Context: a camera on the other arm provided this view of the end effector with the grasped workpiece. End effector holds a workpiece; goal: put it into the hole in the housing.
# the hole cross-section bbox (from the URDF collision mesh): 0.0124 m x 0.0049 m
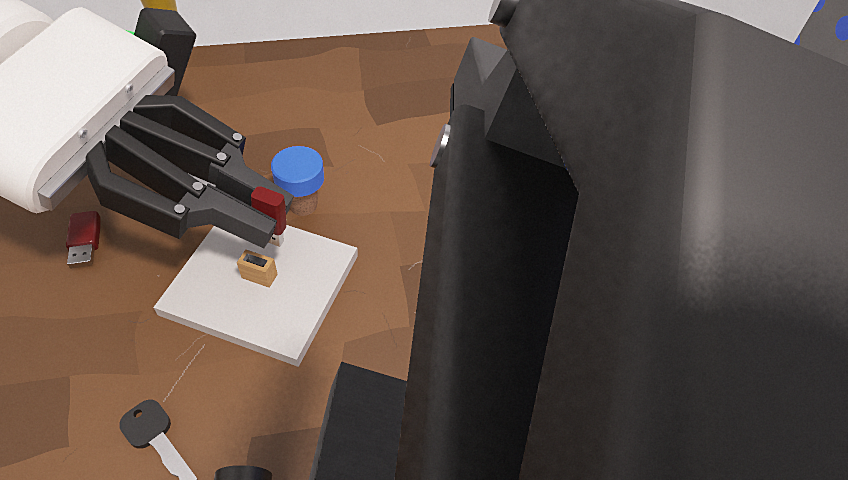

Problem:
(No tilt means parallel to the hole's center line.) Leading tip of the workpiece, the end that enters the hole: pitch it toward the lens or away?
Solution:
Toward the lens

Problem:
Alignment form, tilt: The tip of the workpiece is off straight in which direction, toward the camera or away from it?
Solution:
The tip is off straight by 2° away from the camera.

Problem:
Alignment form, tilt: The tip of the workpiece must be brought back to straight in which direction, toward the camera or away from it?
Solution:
The tip must be brought back 2° toward the camera.

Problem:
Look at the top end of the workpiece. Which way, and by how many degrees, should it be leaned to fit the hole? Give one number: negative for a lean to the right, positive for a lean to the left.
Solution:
+5°

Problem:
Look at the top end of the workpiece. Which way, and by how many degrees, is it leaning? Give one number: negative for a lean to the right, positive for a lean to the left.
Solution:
-5°

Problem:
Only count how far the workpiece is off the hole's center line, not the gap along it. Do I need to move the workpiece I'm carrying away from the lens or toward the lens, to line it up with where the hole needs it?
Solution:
I need to move it toward the lens.

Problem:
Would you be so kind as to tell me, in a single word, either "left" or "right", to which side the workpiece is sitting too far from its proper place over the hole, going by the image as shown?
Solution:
right

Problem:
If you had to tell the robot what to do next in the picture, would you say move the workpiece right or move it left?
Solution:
I'd say move it left.

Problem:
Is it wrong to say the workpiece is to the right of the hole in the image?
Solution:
No
